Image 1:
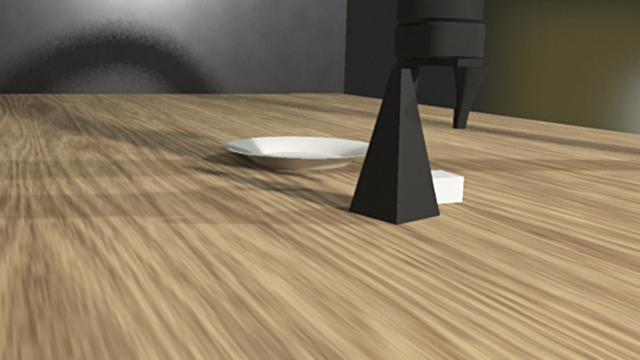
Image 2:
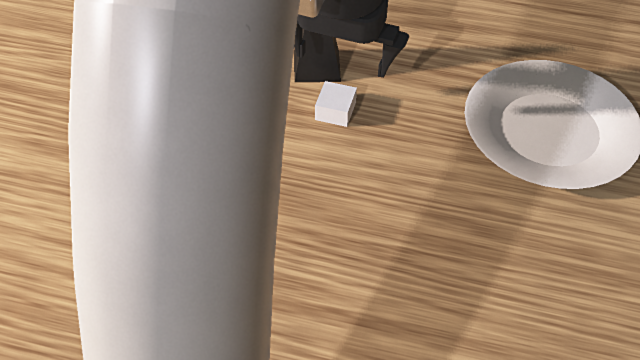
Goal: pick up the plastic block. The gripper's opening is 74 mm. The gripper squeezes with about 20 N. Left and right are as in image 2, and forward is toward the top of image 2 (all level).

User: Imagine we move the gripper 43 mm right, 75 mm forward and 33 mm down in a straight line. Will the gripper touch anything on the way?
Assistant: Yes
